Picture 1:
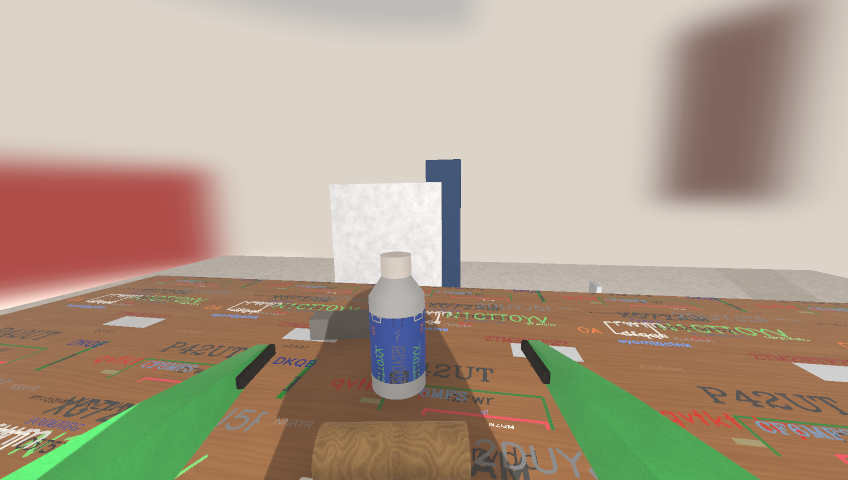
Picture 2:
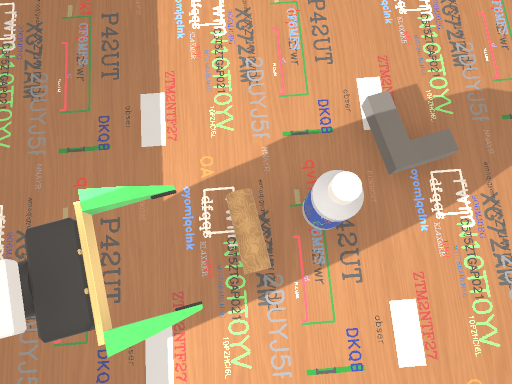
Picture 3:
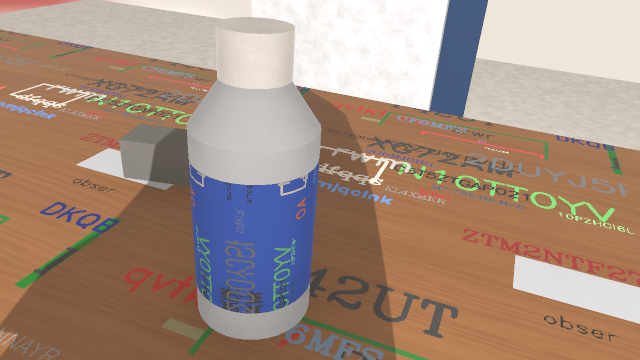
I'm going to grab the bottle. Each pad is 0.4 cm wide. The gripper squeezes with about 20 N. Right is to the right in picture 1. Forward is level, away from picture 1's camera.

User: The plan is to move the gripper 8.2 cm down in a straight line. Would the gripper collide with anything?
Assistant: No.
